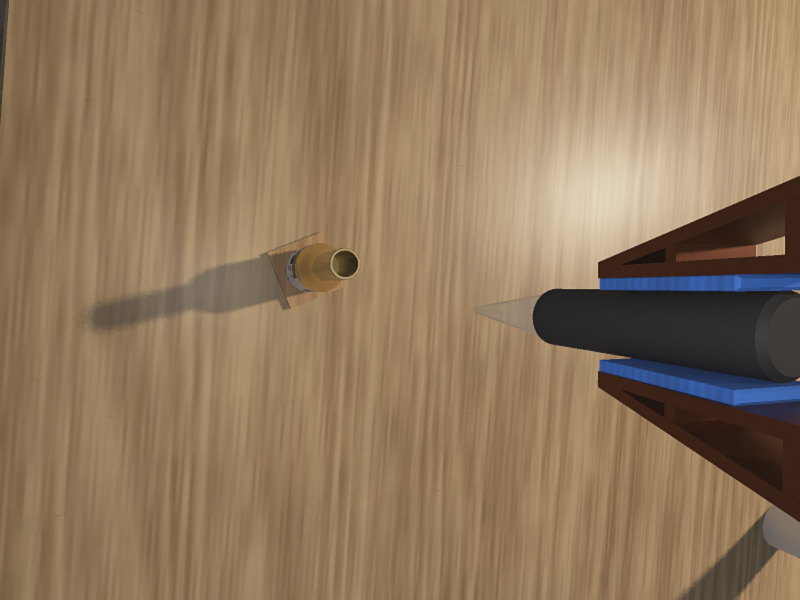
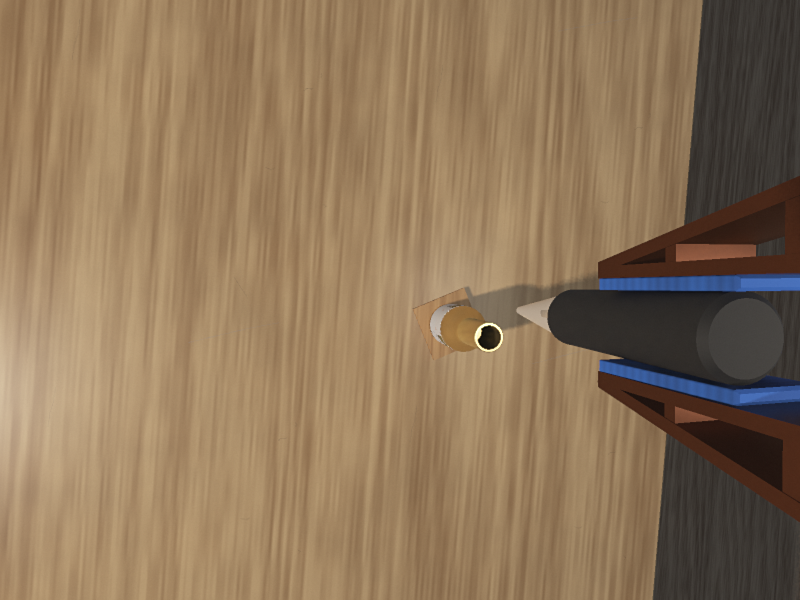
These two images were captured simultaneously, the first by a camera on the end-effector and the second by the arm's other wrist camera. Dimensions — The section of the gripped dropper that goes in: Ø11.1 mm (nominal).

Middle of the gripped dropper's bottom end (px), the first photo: (477, 309)
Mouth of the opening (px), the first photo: (345, 263)
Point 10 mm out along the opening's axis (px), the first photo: (351, 262)
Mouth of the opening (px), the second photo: (489, 337)
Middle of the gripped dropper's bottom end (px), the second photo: (519, 310)
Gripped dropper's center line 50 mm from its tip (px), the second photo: (604, 320)
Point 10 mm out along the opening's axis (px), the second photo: (495, 339)
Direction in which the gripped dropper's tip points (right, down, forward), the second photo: [-0.11, -0.02, 0.99]
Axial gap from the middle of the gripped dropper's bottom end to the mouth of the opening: 89.6 mm
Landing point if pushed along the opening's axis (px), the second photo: (454, 302)
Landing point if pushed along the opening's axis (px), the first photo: (380, 301)
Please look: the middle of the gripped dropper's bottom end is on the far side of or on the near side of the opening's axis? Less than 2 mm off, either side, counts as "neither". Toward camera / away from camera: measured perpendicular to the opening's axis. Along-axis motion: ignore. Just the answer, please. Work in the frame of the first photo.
Far side
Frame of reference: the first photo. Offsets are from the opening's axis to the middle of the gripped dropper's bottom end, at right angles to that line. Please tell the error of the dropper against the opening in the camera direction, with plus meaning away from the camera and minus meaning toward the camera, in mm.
+16.1 mm
